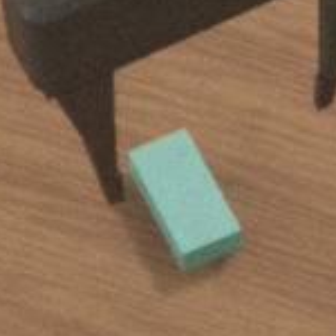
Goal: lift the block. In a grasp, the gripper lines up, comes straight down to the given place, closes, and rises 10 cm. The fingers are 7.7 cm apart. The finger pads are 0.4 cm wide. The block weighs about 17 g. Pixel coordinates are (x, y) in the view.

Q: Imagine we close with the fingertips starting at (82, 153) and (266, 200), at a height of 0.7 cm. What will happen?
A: It's held firmly, and lifts cleanly.
